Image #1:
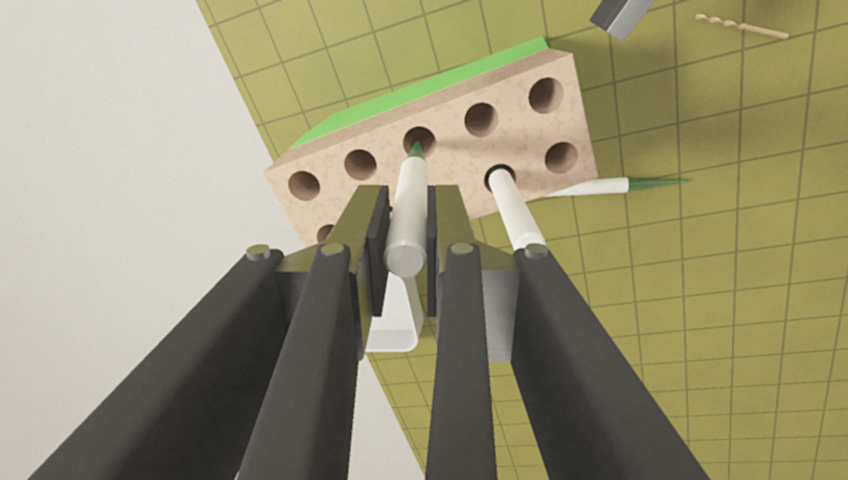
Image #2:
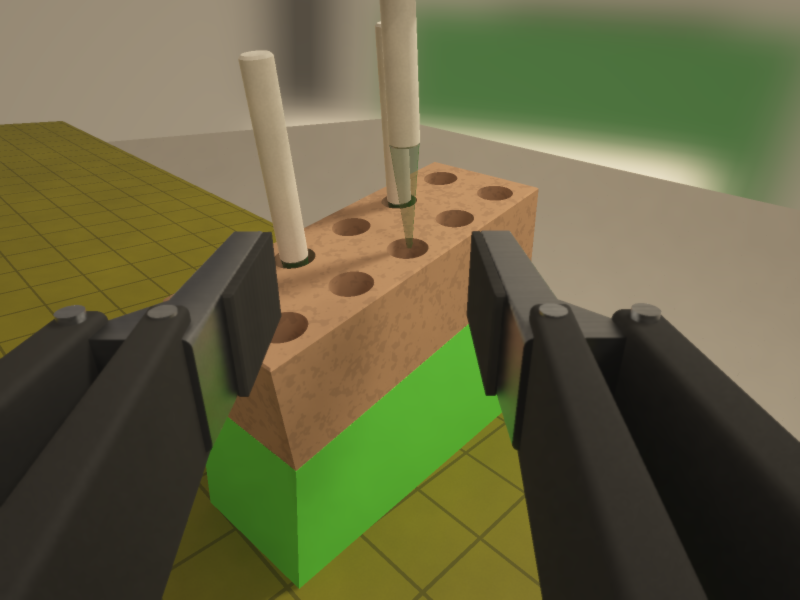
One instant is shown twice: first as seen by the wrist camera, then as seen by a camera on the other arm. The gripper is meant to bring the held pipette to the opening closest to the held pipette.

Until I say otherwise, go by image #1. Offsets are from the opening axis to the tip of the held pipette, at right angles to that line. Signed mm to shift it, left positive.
-0.9 mm
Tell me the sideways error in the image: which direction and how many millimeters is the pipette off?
Left, 0.9 mm
